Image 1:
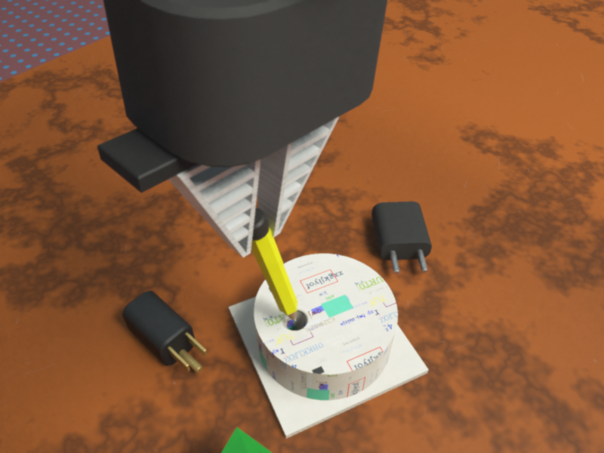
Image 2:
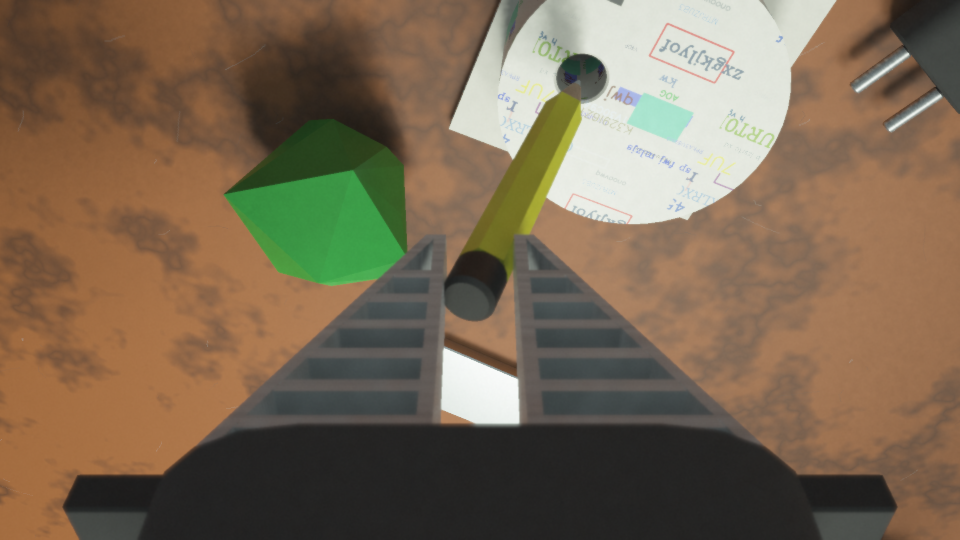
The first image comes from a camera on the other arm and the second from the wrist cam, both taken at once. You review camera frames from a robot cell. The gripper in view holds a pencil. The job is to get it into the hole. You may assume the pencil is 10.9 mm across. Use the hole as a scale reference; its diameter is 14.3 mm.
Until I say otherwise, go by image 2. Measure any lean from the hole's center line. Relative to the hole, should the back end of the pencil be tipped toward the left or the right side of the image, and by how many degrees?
Toward the right side, 12.7 degrees
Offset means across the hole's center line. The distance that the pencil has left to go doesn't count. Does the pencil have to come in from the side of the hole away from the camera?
Yes
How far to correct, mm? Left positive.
-0.9 mm
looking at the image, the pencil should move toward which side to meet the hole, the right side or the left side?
the right side
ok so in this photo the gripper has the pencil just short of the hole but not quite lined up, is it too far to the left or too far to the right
too far to the left
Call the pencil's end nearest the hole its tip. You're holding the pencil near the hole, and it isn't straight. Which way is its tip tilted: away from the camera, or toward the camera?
away
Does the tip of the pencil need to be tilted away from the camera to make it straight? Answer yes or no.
no
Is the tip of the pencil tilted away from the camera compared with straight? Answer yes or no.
yes
